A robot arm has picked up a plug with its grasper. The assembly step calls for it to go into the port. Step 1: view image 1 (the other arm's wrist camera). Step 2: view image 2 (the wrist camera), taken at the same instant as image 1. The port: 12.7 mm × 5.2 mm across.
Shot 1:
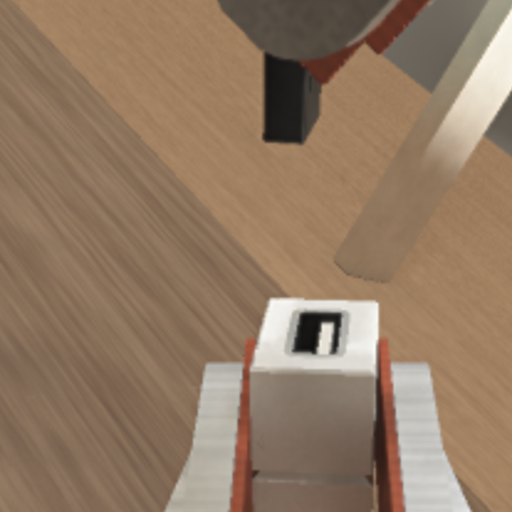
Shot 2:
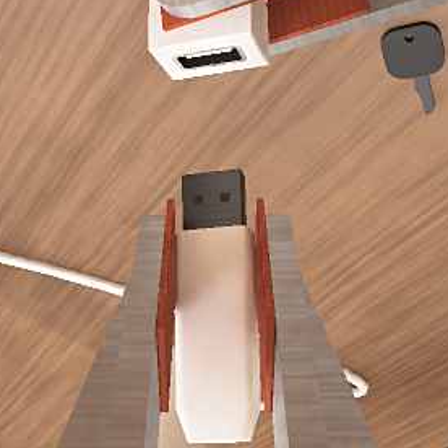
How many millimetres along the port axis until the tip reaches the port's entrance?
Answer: 24.2 mm

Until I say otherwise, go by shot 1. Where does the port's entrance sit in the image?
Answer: (318, 332)

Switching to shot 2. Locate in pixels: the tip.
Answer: (213, 175)

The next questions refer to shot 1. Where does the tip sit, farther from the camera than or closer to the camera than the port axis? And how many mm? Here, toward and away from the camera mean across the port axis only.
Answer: 0.4 mm farther

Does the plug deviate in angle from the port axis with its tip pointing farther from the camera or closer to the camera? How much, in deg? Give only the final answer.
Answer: 2 degrees farther

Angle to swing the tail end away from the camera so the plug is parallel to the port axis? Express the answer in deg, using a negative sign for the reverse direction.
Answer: 2

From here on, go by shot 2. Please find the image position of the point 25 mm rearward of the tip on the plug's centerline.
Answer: (216, 298)

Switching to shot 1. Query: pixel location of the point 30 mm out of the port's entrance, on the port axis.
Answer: (319, 76)

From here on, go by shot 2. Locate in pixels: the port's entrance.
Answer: (209, 58)

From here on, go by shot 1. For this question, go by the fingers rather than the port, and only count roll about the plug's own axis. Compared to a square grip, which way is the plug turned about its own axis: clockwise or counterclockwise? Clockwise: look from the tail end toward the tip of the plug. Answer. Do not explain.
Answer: counterclockwise

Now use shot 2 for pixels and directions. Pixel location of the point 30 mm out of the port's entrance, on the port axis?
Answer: (209, 198)

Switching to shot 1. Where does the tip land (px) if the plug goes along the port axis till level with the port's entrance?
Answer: (293, 330)

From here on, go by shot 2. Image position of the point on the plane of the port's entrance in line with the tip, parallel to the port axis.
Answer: (213, 65)

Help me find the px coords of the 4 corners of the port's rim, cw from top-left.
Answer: (176, 57), (235, 47), (243, 59), (184, 68)

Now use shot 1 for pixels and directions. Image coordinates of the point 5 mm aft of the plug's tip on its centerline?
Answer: (293, 83)

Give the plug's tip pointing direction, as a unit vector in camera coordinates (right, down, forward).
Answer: [-0.02, 0.89, 0.46]

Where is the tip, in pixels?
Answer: (292, 129)
